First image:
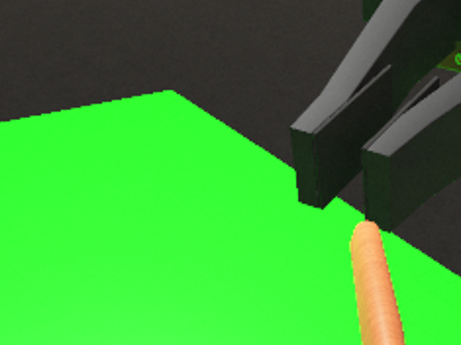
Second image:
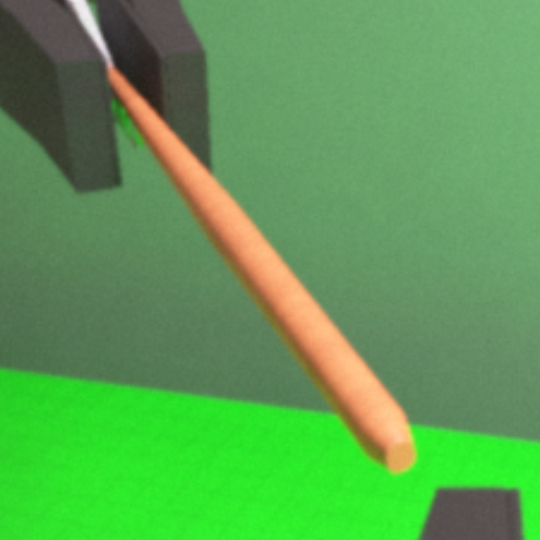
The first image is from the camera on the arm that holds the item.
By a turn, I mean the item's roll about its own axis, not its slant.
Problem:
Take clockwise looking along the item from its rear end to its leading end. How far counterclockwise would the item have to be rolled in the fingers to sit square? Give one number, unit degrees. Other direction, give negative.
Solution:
+16
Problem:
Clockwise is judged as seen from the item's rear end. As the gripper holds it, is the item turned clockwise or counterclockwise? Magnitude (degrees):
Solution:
Clockwise, 16°
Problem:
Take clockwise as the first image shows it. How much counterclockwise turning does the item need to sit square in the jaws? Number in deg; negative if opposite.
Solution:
+16
